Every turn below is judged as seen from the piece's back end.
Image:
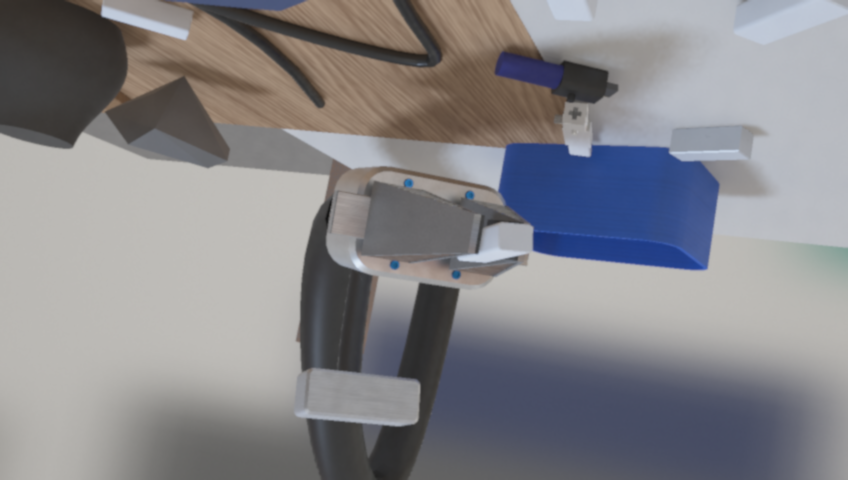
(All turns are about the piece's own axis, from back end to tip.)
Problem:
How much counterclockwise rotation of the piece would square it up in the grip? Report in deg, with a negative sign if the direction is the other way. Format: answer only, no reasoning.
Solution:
5
